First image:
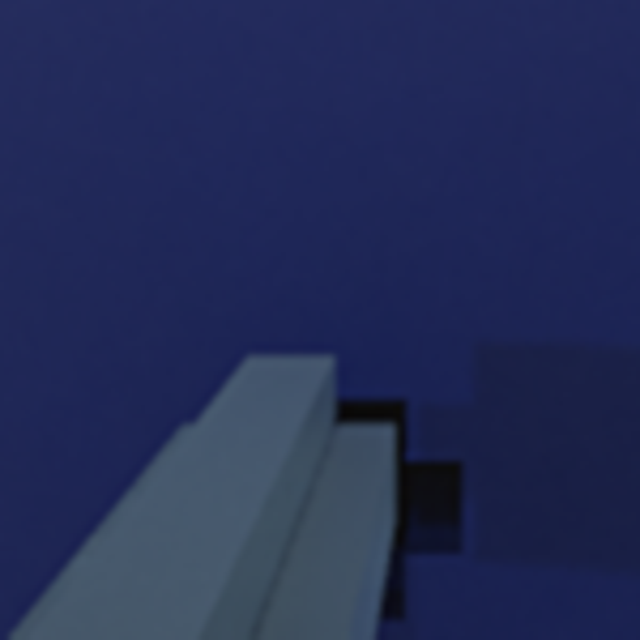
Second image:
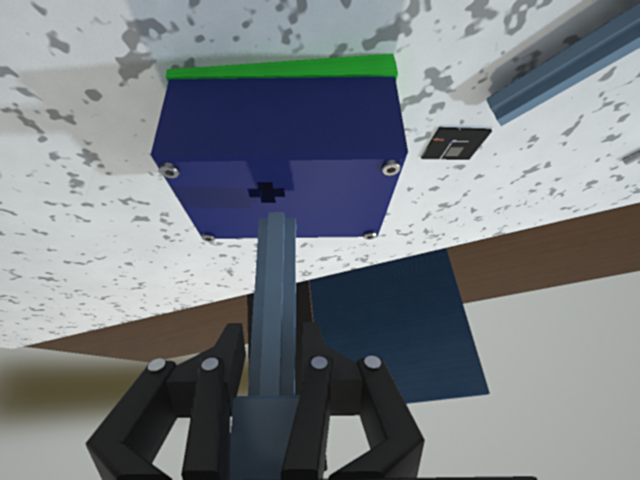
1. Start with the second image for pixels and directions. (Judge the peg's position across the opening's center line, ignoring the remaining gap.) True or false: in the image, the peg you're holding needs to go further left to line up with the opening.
True

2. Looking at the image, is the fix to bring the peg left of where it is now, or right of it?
The fix is to bring it left.

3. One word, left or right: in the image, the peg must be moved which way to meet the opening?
left

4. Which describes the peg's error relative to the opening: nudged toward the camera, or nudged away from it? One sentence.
It's nudged away from the camera.

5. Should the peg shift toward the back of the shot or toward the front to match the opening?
Toward the front

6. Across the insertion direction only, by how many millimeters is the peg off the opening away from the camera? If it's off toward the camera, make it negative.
+4.3 mm
